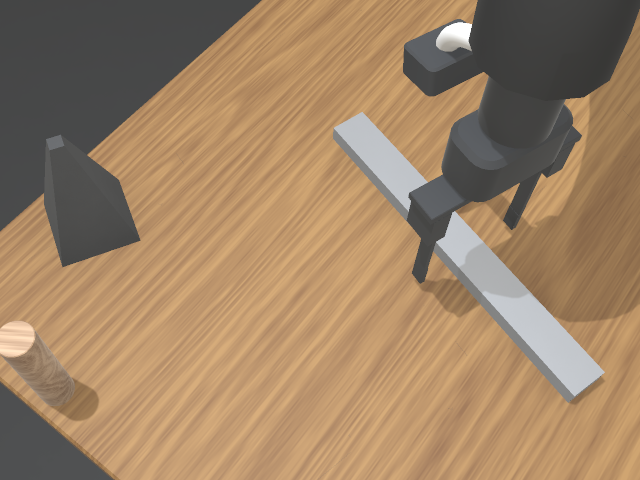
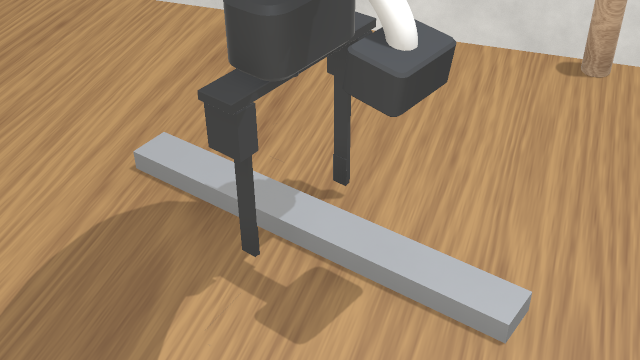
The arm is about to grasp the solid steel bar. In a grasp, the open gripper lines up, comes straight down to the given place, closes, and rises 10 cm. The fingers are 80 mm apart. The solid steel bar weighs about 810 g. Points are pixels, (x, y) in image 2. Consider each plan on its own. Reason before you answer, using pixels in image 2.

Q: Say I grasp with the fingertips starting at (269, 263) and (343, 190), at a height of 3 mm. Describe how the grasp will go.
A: Way in: clear.
The fingers overlap it by 10 mm from their tips.
Width at the pads: 28 mm
Once gripped, the pads press on it head-on.
Weight: about 810 g
Center of mass: (310, 222), 2 mm horizontally from the middle of where it's gripped
The pads can hold that.
Answer: It's held firmly, and lifts cleanly.

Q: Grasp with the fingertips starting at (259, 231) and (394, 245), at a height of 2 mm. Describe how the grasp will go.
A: Way in: a finger hits the solid steel bar at (394, 233).
Answer: A finger hits the solid steel bar on the way in.
